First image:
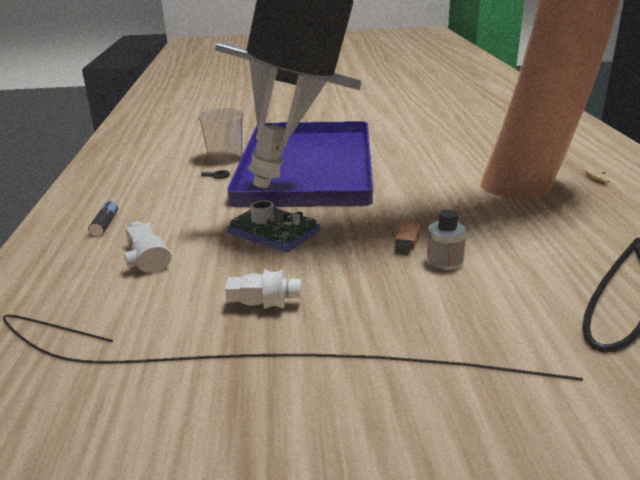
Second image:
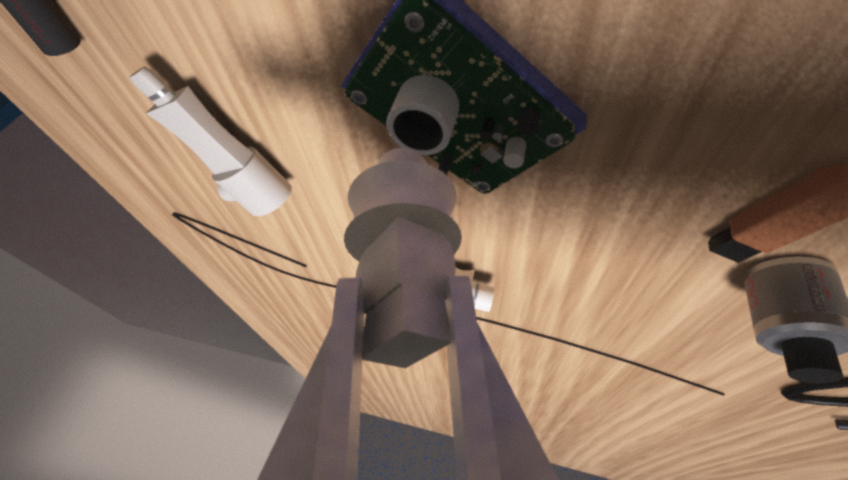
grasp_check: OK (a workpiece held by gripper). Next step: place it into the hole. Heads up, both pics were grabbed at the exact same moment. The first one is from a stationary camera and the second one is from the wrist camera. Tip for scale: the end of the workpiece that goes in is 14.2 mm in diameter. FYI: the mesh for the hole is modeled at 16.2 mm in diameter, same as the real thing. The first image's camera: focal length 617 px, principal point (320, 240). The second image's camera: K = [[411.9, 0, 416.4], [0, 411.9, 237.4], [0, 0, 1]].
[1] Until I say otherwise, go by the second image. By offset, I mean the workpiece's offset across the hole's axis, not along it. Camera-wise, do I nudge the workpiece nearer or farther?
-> farther
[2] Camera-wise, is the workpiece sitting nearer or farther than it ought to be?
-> nearer
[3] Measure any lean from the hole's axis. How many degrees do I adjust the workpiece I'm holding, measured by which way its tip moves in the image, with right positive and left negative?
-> 15°
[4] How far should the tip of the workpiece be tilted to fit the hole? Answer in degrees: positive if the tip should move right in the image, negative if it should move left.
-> +15°
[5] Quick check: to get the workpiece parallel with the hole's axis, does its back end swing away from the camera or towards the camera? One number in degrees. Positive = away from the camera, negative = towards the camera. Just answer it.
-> 8
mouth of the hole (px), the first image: (261, 204)
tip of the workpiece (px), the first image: (260, 184)
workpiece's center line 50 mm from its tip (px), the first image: (273, 131)
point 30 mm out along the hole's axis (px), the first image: (259, 173)
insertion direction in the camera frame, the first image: [0.03, 0.89, 0.46]
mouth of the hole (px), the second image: (417, 131)
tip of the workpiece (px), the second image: (401, 166)
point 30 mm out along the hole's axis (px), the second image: (390, 204)
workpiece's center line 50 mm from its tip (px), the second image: (404, 332)
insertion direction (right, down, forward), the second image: [0.25, -0.80, 0.54]
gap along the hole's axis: 18.5 mm
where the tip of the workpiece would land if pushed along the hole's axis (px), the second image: (418, 123)
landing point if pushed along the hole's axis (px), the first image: (262, 203)
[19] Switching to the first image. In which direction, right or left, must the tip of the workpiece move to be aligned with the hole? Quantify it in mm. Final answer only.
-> left, 0.6 mm
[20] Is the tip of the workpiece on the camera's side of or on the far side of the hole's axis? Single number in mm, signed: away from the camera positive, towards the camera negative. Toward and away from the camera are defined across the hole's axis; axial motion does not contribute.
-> 3.0
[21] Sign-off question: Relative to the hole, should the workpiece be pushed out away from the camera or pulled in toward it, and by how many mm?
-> In toward the camera, 3.0 mm
